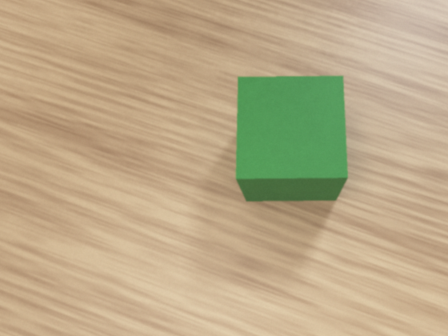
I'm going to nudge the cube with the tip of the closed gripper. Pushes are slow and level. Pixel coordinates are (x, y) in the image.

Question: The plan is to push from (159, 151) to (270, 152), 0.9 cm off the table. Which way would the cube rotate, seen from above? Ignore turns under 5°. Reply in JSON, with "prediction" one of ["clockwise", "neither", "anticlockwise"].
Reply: {"prediction": "neither"}
